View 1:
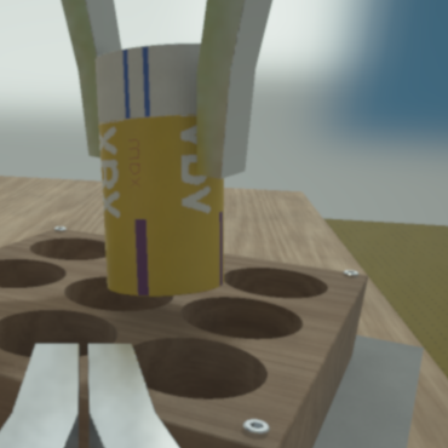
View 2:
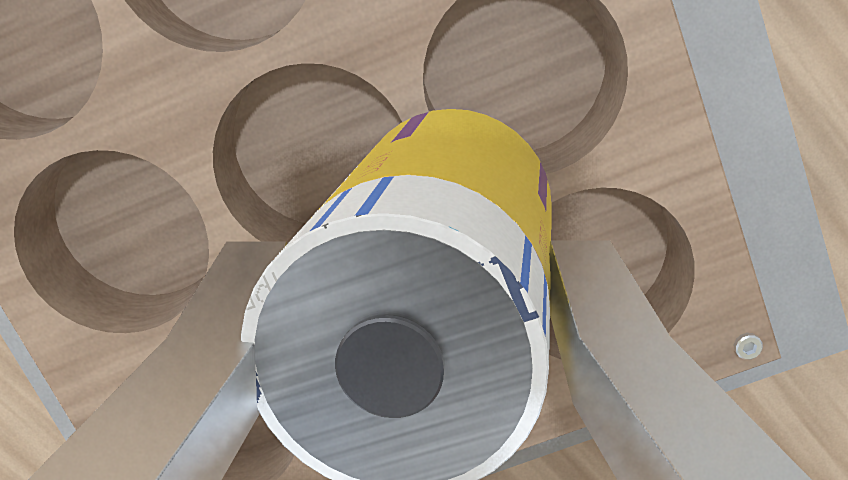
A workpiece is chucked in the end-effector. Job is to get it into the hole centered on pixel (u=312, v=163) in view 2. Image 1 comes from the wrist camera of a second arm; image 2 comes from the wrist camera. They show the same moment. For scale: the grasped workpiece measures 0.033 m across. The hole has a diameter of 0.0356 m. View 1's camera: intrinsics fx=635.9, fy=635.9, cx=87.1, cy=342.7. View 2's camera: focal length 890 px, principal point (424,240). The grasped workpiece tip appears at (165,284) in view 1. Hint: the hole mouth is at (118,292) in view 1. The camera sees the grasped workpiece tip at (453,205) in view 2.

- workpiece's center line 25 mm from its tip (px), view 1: (162,195)
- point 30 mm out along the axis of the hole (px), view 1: (122,199)
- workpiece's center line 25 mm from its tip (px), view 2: (434,253)
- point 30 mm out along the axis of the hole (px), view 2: (289,213)
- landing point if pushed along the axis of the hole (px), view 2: (451,189)
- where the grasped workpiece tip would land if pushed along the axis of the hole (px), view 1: (162,317)
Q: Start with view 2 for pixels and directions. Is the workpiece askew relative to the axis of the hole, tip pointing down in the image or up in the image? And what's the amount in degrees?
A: 0.4 deg down
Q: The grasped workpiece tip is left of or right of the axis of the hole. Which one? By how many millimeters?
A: 25 mm right
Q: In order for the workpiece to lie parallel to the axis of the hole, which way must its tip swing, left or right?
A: left
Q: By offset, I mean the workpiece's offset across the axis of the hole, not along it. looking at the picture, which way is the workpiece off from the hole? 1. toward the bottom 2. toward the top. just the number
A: 1
